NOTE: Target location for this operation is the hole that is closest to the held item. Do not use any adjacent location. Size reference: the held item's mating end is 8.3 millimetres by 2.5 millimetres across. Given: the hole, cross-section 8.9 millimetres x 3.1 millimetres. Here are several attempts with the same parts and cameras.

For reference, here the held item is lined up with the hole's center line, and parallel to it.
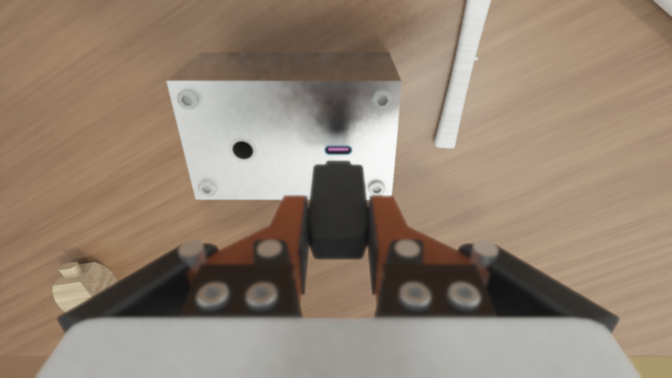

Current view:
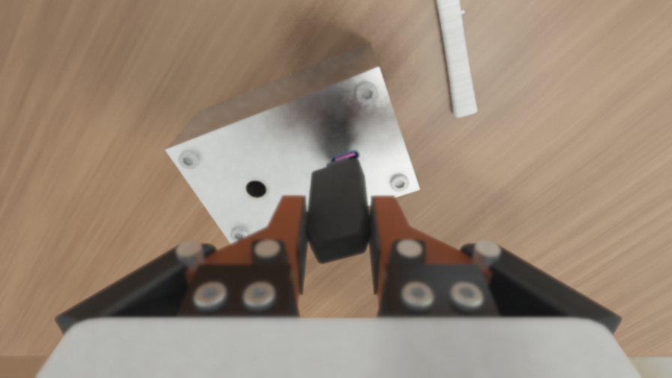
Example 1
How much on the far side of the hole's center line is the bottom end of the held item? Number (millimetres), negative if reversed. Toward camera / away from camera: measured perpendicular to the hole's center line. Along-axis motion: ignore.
0.6
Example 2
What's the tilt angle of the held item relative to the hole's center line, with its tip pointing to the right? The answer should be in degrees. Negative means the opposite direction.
0
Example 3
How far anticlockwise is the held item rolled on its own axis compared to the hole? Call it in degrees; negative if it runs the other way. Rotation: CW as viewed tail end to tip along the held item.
-2
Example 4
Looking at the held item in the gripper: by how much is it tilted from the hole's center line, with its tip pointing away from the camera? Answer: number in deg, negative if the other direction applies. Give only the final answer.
-1
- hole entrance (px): [345, 158]
